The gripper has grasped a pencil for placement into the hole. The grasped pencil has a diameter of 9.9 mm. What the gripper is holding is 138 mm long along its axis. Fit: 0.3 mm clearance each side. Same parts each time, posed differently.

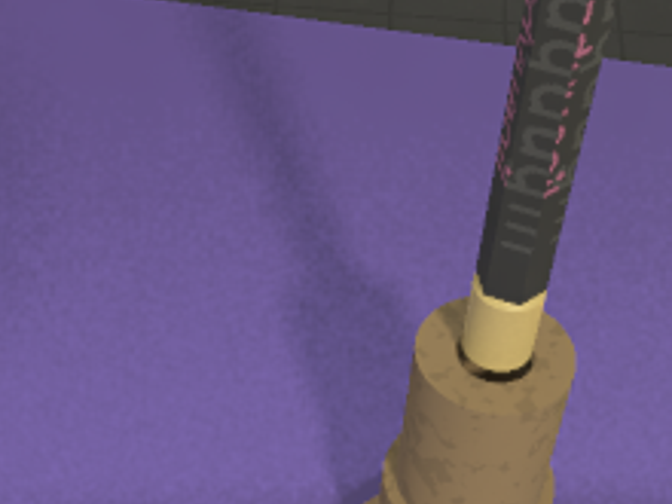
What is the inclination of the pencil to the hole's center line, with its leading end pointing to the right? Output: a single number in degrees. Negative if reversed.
0
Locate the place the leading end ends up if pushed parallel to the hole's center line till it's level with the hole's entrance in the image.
(495, 352)
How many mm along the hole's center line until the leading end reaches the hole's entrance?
0.7 mm

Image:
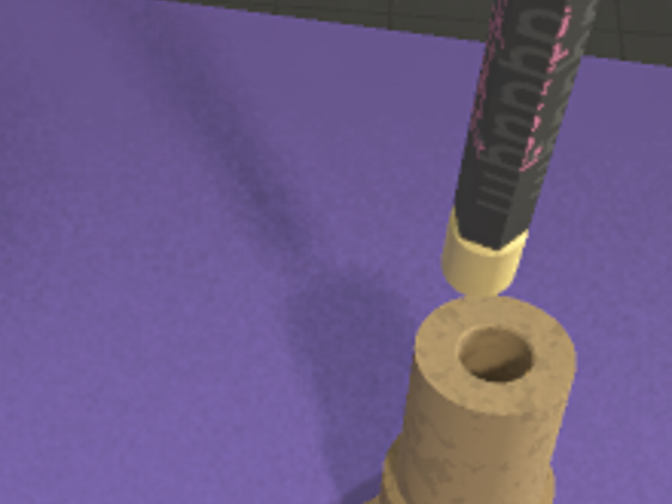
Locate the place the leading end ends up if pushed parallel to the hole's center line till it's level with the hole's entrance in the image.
(462, 350)
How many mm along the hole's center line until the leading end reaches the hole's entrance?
16.4 mm

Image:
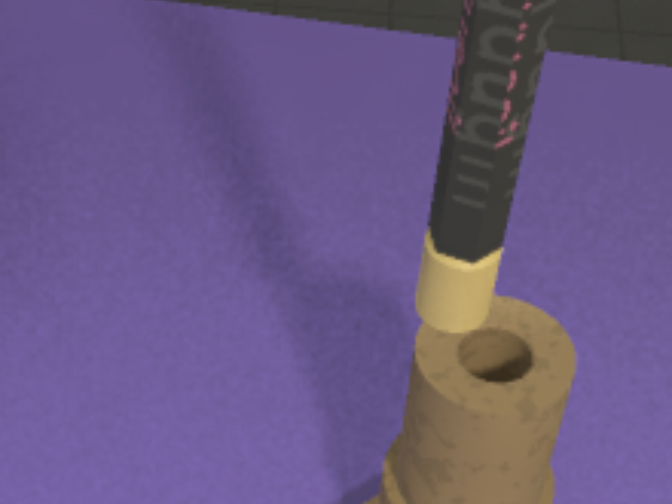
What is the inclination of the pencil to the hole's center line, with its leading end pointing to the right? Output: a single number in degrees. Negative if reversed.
-1
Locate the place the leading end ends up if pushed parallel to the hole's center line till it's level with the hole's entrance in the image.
(441, 365)
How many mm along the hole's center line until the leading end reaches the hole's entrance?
11.3 mm

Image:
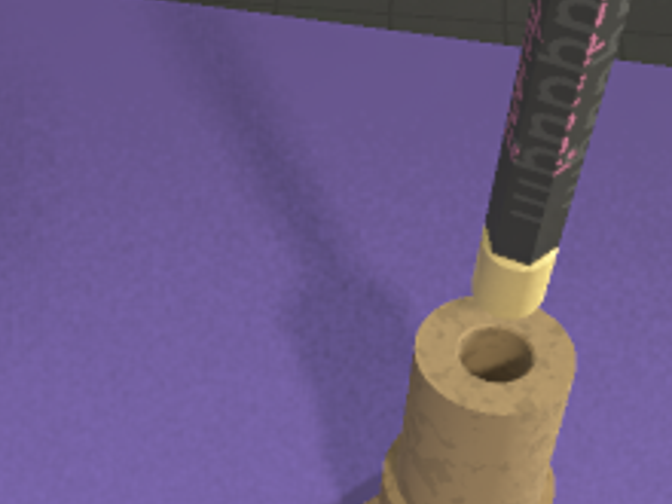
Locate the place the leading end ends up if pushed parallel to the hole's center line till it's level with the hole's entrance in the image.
(495, 344)
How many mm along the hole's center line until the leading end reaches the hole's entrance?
10.7 mm

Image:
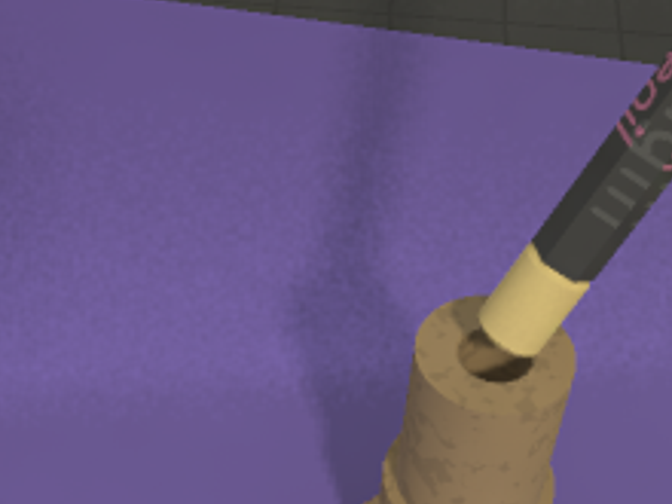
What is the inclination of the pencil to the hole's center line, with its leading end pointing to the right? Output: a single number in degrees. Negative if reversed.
-22
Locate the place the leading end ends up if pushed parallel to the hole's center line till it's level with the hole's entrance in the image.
(500, 359)
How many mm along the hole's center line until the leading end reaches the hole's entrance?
4.9 mm

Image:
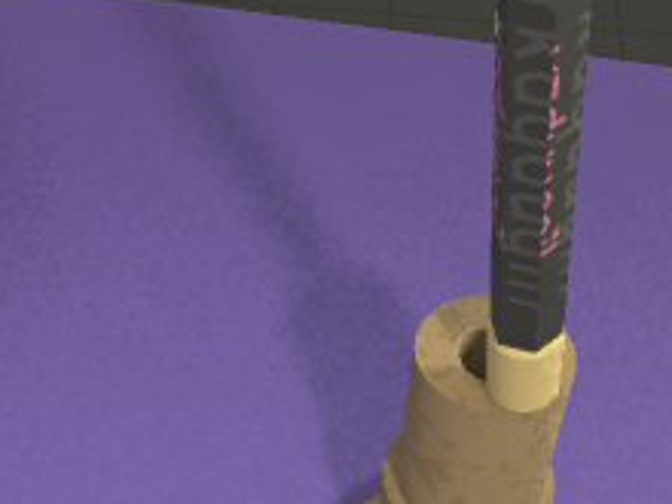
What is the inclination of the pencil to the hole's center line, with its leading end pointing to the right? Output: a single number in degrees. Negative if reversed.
6
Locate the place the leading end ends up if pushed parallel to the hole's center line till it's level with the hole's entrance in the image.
(522, 390)
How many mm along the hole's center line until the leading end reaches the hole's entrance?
0.8 mm

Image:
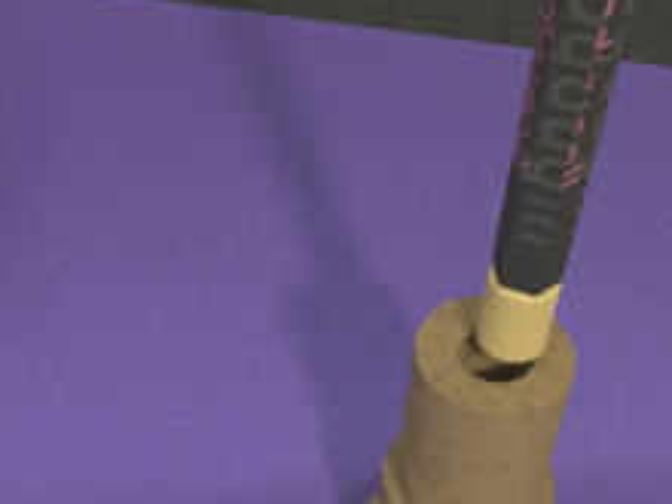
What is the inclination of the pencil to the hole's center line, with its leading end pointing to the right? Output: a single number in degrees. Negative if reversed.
0
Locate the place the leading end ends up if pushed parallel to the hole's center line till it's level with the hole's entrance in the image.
(509, 344)
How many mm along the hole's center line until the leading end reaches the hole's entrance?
0.9 mm
